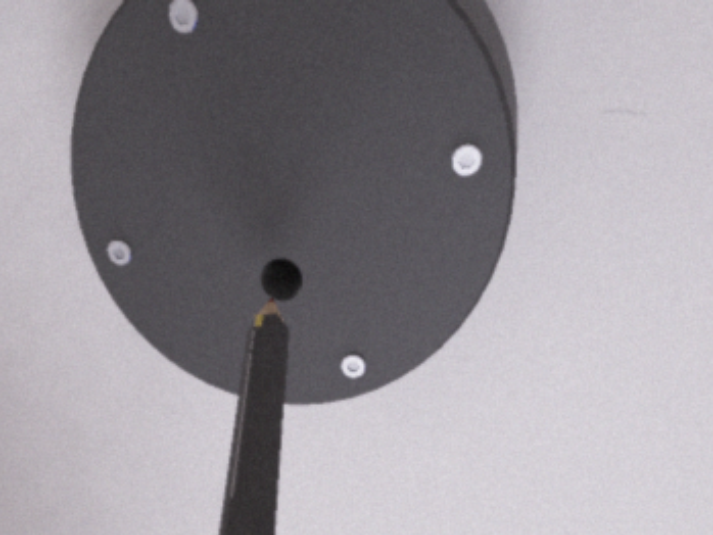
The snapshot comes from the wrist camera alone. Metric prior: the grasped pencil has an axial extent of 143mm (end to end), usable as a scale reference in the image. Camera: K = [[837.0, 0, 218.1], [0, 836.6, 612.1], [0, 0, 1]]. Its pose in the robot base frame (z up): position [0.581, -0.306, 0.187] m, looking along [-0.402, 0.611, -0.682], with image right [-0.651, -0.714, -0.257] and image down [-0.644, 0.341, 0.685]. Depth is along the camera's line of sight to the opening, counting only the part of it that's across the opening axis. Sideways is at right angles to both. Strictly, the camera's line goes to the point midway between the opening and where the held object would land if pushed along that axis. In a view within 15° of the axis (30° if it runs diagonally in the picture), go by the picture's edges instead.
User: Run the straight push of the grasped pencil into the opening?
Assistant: No. Tilt the grasped pencil's tail end 9° left and 4° away from the camera, pivoting on its leading end. Then slide it straight in.
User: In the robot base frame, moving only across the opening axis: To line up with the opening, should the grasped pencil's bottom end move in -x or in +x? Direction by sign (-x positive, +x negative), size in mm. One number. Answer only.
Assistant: 0.0
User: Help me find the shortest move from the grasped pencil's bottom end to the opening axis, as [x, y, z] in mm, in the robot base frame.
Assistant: [0.0, 0.0, 0.0]
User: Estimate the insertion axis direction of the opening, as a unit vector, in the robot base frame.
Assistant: [0.00, 0.00, -1.00]
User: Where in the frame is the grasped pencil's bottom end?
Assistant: (271, 300)
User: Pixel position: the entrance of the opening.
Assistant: (281, 279)
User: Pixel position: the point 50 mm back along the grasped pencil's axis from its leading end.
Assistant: (255, 451)
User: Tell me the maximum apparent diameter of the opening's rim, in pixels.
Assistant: 44 px
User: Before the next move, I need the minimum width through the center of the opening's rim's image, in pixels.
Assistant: 41 px
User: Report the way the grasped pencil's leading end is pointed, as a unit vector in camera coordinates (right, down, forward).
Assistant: [0.09, -0.70, 0.70]
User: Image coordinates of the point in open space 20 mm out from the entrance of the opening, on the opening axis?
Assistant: (258, 325)
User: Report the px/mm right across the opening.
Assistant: 5.1
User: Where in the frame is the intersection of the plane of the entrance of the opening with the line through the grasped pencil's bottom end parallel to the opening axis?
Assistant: (281, 279)
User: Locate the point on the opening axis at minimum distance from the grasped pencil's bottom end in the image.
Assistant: (271, 300)
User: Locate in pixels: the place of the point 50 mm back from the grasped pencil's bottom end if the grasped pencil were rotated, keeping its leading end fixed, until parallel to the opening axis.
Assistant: (199, 445)
